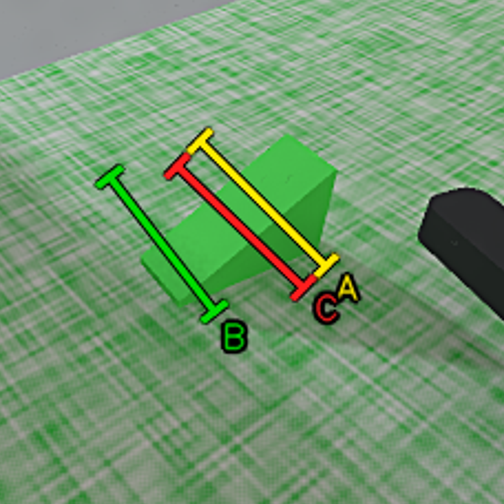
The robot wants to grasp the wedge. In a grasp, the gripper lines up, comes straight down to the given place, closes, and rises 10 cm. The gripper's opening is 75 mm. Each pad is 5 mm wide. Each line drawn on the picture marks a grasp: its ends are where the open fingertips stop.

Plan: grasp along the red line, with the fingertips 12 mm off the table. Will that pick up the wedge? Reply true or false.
true
